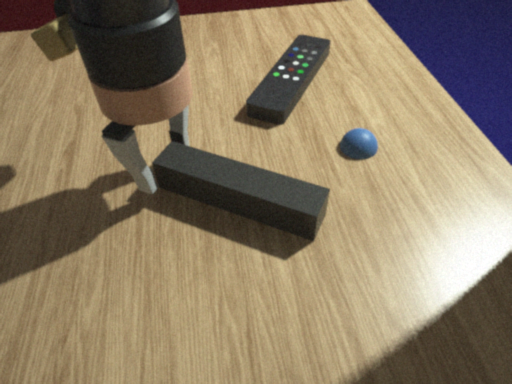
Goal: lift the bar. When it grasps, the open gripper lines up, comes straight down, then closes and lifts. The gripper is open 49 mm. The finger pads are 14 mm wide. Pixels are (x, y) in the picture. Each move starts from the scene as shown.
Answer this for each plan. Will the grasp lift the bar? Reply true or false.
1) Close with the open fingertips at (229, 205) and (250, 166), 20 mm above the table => true
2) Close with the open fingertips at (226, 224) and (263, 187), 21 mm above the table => false
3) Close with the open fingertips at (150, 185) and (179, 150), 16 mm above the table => true
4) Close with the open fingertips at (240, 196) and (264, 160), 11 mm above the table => false
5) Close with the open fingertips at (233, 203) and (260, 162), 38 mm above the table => false
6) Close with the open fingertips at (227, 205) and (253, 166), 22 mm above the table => true
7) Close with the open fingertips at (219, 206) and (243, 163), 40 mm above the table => false
